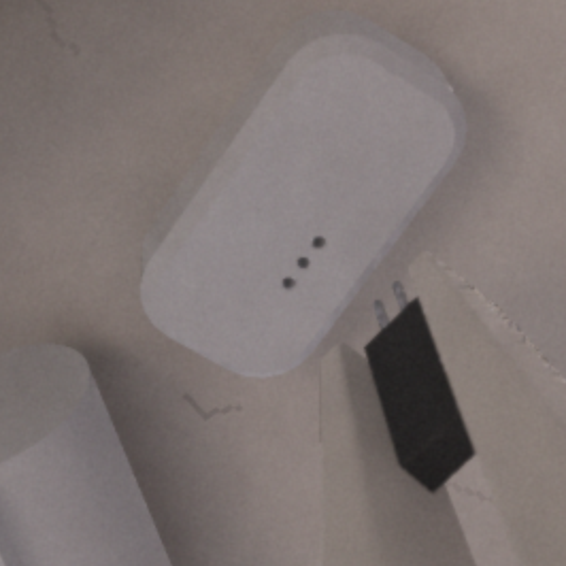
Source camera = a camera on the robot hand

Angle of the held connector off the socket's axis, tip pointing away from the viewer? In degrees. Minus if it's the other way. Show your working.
Tip at (397, 286)
20 mm back along its center line: (441, 400)
If it were straight, that would be at (440, 413)
The difference has a component of 12.8 px toward the viewer
At about 10.99 px/mm, that's 12.8 / 10.99 = 1.2 mm
Its back end leans asin(1.2 / 20) = 3° that way, so its tip points away from the viewer
Answer: 3

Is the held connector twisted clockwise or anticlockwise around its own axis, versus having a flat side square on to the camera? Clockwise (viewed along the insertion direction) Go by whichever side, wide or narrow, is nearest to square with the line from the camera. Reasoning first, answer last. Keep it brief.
Across its tip, its midline runs from (374, 307) to (419, 264)
Square to the camera, that would run from (367, 297) to (427, 275)
So it's rolled about 26° anticlockwise
Answer: Anticlockwise

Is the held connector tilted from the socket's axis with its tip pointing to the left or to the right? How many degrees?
Left, 1 degree

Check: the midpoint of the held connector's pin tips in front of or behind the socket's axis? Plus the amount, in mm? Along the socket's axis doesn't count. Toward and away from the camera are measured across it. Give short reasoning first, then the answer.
Tip at (397, 286), socket at (303, 263)
Gap along the axis ≈ 2.4 mm
Pushed straight in, it lands at (393, 273)
Its miss has a component of 31.6 px away from the viewer
Scale that way ≈ 9.4 px/mm
Offset = 31.6 / 9.4 = 3.4 mm
Answer: Behind, 3.4 mm

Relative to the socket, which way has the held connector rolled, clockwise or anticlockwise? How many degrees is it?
Clockwise, 10 degrees

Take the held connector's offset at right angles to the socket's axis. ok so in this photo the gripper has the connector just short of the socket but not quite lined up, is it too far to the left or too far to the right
too far to the right
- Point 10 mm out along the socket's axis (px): (315, 318)
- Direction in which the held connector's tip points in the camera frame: [0.00, -0.24, 0.97]
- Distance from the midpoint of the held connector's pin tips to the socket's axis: 8.6 mm
